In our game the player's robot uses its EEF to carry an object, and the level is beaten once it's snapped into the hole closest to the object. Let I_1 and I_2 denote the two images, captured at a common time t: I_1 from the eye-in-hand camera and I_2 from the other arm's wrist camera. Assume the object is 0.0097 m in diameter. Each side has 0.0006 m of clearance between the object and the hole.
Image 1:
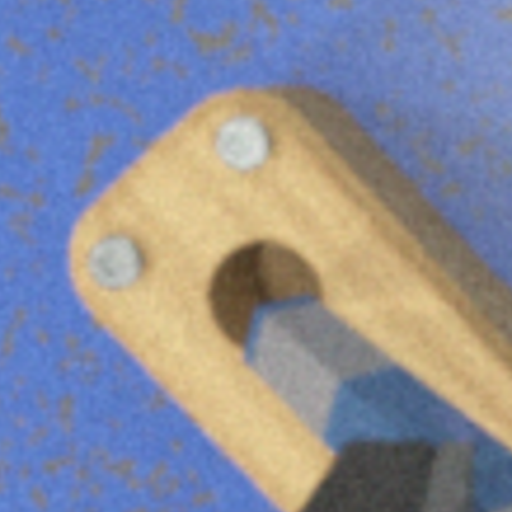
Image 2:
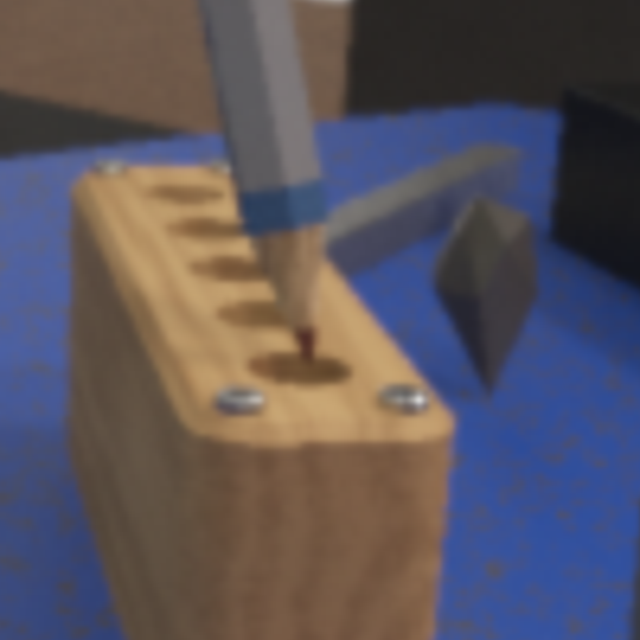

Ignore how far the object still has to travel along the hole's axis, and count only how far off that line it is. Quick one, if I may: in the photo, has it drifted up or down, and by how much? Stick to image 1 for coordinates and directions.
Down, 2.2 mm
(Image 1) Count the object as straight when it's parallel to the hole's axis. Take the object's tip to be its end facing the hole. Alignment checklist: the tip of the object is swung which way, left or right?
left
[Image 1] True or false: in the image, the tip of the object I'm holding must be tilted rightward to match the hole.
True
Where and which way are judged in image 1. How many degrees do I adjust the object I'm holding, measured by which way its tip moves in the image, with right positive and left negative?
17.2°
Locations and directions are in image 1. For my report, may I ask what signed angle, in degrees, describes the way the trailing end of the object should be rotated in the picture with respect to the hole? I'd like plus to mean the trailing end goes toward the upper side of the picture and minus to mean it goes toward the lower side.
+2.8°
